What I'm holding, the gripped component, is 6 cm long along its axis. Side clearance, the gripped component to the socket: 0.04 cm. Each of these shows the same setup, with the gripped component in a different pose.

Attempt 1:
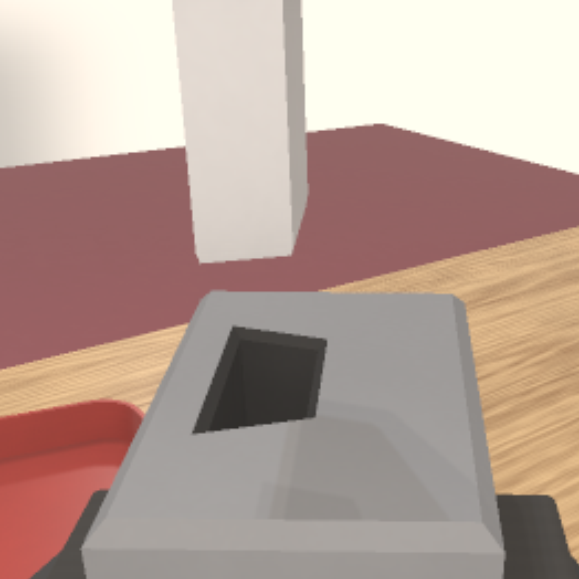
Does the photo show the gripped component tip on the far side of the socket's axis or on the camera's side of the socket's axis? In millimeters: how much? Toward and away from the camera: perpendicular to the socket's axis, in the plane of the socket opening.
0 mm
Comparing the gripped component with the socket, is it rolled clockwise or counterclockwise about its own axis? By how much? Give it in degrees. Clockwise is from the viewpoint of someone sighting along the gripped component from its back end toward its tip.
0.0°
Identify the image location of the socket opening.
(268, 374)
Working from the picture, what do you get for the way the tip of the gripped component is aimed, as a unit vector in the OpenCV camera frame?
[-0.01, 0.84, 0.54]

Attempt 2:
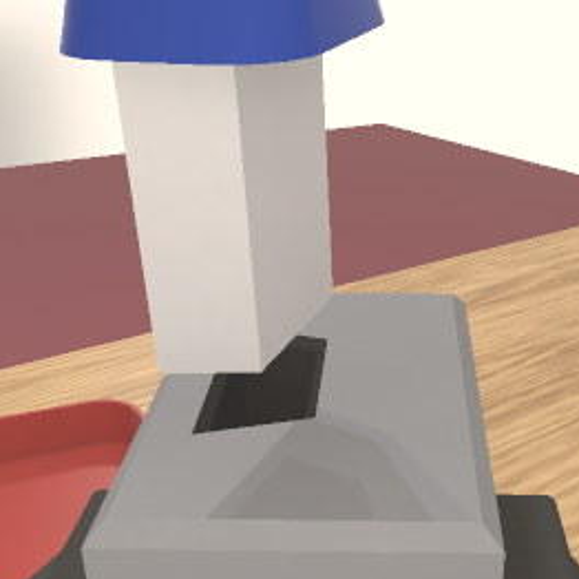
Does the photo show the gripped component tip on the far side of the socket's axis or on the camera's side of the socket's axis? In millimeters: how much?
Camera's side, 7 mm
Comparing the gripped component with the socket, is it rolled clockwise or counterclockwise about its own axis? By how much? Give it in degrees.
Clockwise, 16.5°
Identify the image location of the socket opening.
(268, 374)
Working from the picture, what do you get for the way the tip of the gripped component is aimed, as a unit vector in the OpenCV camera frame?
[0.01, 0.83, 0.56]

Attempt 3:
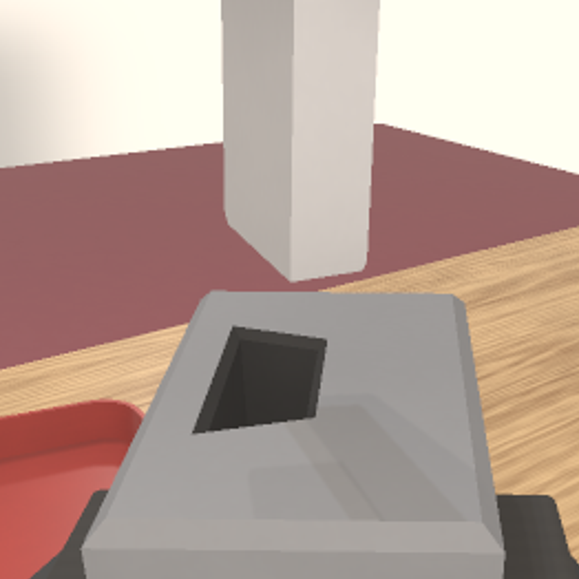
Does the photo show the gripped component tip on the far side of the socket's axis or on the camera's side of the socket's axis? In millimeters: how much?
0 mm
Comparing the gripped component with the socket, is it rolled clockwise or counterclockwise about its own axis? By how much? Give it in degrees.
Counterclockwise, 22.2°
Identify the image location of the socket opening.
(268, 374)
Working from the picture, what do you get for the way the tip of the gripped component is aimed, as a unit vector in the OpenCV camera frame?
[-0.06, 0.87, 0.49]

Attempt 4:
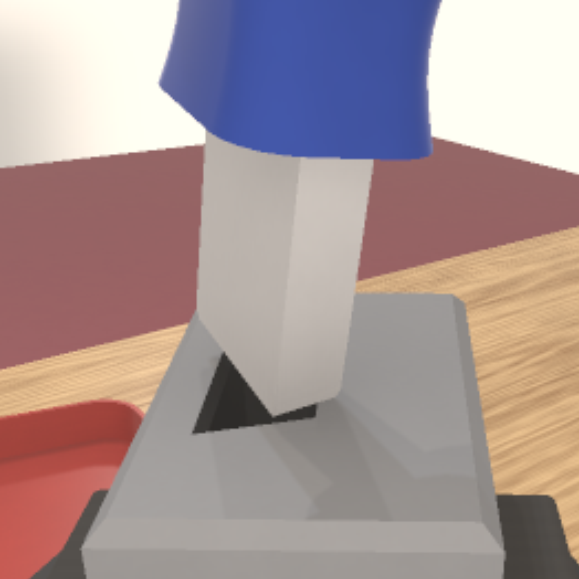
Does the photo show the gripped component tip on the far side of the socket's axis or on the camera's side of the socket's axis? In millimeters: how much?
0 mm
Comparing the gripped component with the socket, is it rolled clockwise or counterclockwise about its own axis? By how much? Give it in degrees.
Counterclockwise, 27.3°
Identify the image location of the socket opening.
(268, 374)
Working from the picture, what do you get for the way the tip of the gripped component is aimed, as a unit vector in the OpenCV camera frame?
[-0.15, 0.81, 0.56]

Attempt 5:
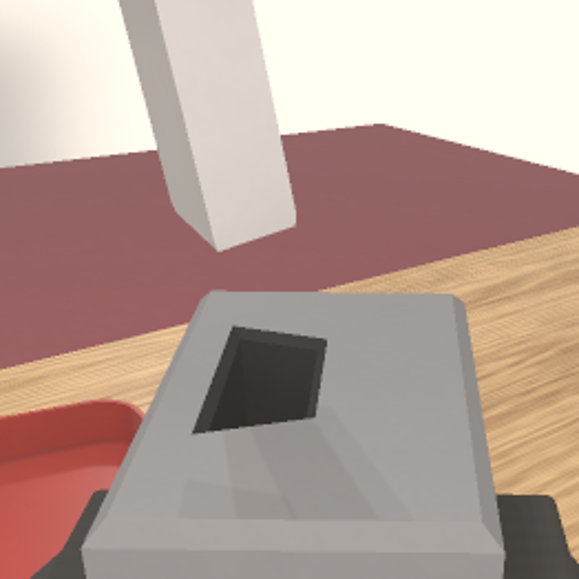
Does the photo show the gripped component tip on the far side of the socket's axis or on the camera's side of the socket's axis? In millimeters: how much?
0 mm
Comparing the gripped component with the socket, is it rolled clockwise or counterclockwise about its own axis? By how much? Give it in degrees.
Counterclockwise, 20.7°
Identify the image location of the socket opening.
(268, 374)
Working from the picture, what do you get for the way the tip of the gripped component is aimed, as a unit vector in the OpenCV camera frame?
[0.16, 0.86, 0.49]

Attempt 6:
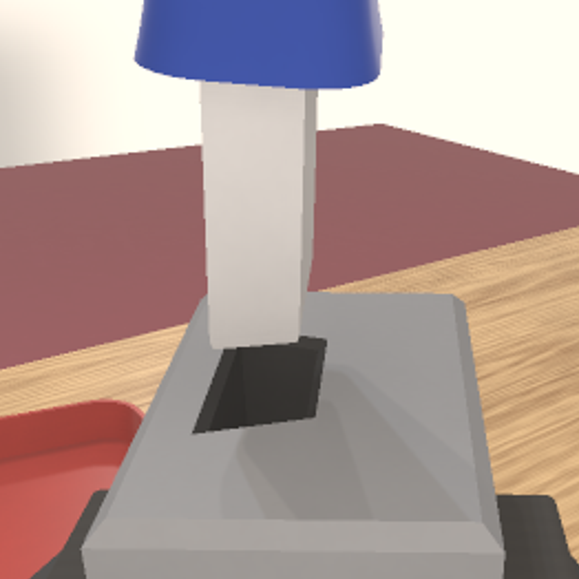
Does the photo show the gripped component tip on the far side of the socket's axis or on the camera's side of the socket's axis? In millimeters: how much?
Far side, 2 mm
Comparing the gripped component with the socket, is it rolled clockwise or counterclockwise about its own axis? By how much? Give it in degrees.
0.0°
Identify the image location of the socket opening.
(268, 374)
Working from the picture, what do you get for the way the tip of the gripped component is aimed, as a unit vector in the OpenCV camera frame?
[-0.08, 0.78, 0.63]

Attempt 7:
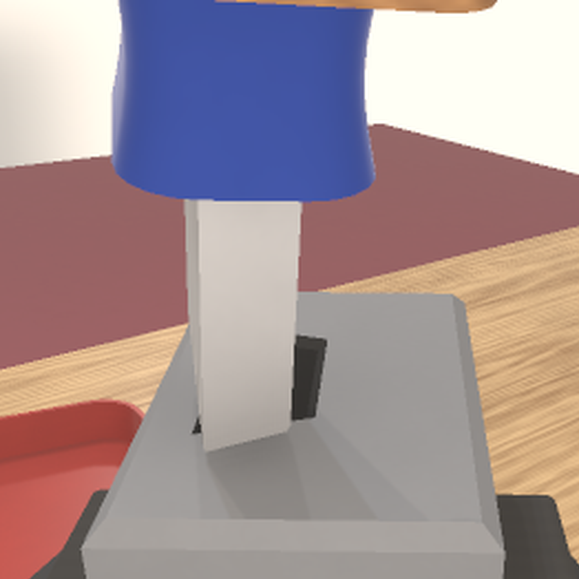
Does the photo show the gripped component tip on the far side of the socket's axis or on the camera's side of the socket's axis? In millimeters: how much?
Camera's side, 4 mm
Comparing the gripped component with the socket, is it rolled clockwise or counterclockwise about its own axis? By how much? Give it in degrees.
Counterclockwise, 12.6°
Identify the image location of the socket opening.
(268, 374)
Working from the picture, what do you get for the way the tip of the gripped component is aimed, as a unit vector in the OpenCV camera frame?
[-0.10, 0.74, 0.67]

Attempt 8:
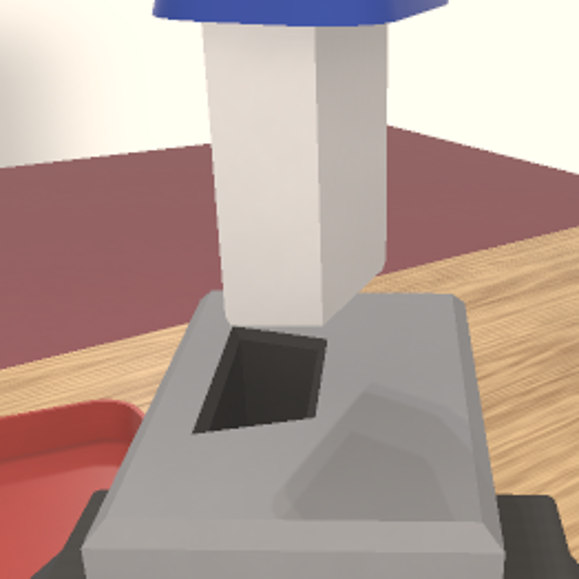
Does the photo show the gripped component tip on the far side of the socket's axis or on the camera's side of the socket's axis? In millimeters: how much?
Camera's side, 2 mm
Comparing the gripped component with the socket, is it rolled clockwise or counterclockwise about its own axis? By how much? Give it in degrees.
Clockwise, 17.7°
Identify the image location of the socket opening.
(268, 374)
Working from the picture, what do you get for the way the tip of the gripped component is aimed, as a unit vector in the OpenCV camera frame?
[-0.01, 0.84, 0.54]
